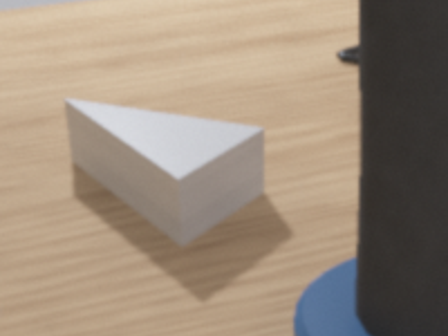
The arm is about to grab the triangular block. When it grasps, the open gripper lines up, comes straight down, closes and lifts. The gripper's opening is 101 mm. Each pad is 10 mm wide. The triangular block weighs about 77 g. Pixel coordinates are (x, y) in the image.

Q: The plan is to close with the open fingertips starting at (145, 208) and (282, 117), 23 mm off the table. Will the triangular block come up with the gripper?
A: Yes
